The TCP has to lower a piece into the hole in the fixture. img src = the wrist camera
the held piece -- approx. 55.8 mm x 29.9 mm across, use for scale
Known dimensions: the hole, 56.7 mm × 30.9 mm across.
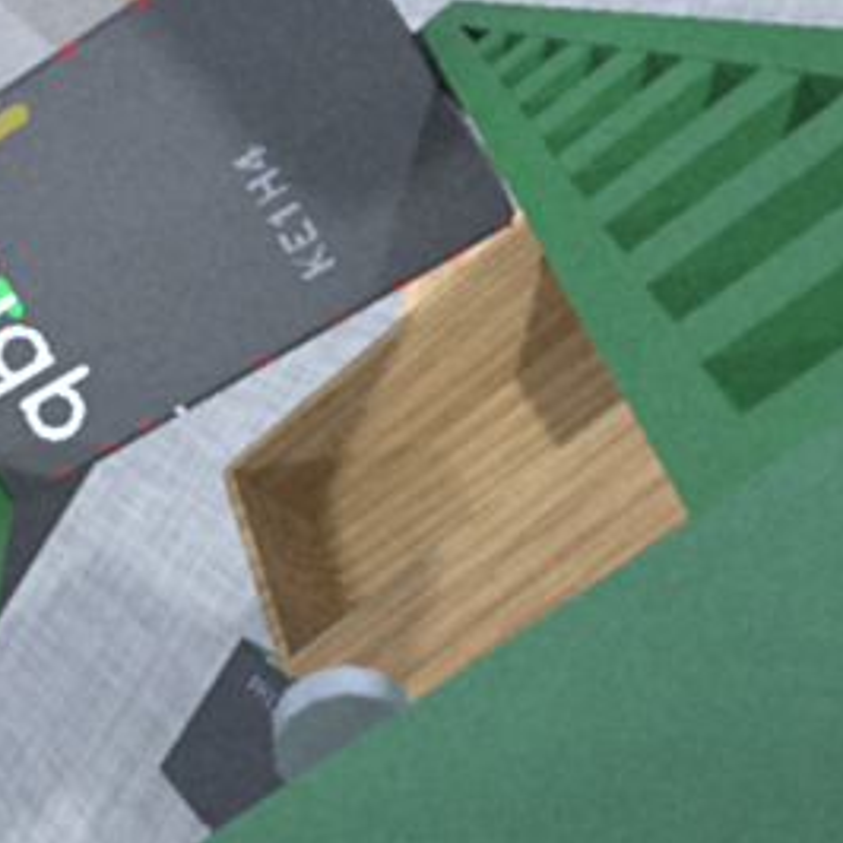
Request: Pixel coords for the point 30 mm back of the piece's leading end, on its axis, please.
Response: [124, 90]
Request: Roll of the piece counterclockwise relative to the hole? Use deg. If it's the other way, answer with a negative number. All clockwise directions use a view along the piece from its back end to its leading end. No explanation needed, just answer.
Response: -2
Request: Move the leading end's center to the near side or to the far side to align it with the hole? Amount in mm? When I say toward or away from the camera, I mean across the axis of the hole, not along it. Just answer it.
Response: far side, 7 mm
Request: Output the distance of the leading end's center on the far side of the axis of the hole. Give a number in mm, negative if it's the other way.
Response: -7
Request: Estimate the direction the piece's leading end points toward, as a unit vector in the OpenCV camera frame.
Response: [0.53, 0.85, 0.02]
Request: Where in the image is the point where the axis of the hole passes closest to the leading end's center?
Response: [259, 291]
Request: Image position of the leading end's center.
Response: [276, 332]
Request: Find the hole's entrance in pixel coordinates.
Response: [427, 421]
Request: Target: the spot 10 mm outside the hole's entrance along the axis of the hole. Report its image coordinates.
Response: [378, 383]
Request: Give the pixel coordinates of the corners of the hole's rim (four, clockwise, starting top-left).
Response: [232, 471], [554, 201], [679, 357], [290, 658]
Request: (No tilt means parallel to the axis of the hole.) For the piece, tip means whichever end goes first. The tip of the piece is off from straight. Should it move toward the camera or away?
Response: away
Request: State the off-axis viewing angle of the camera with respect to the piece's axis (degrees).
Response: 81°
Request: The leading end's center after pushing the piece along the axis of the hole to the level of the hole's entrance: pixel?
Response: [450, 464]
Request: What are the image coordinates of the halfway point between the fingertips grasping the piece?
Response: [213, 223]
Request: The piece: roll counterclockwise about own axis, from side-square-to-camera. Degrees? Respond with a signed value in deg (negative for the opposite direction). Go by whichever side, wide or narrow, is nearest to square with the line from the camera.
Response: -13
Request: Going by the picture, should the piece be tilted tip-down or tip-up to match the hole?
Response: tip-up
